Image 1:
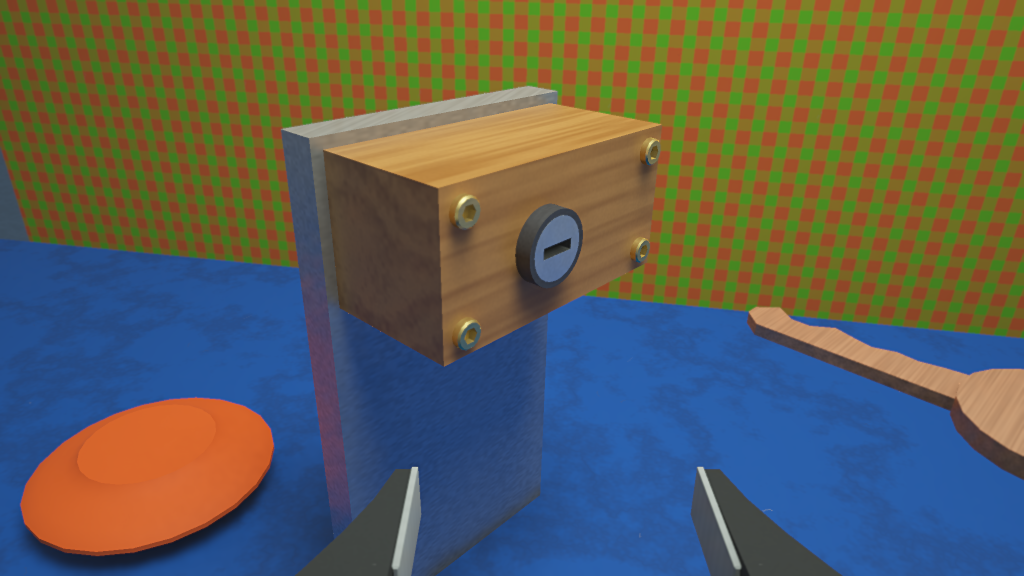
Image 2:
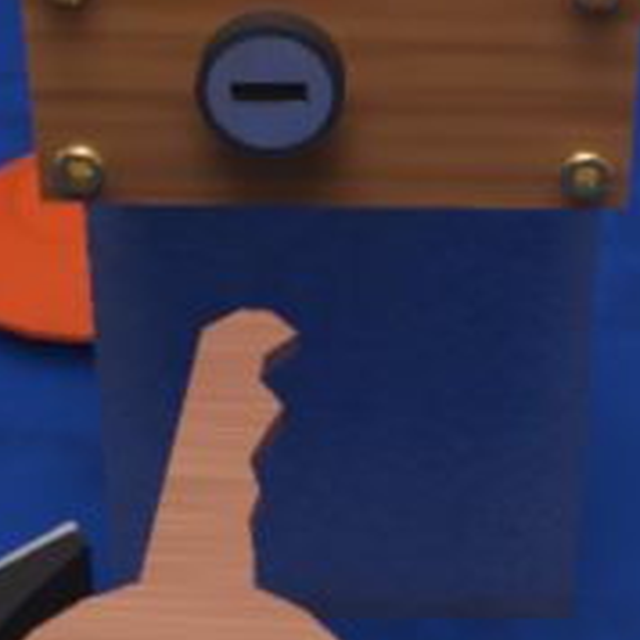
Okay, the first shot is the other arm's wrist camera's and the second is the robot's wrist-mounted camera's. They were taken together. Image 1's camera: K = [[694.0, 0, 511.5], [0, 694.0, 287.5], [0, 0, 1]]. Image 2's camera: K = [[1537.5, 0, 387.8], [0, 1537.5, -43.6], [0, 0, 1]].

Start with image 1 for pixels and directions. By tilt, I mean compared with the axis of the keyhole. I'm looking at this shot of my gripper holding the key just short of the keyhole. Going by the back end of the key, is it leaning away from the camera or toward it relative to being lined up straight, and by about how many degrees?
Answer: Toward the camera, 2.0°

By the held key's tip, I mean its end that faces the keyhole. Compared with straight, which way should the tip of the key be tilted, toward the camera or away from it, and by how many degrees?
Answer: Toward the camera, 2.0°

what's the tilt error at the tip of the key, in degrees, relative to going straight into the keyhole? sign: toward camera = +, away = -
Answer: -2.0°

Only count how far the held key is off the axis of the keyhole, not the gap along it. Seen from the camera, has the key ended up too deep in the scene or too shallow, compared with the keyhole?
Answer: Too deep
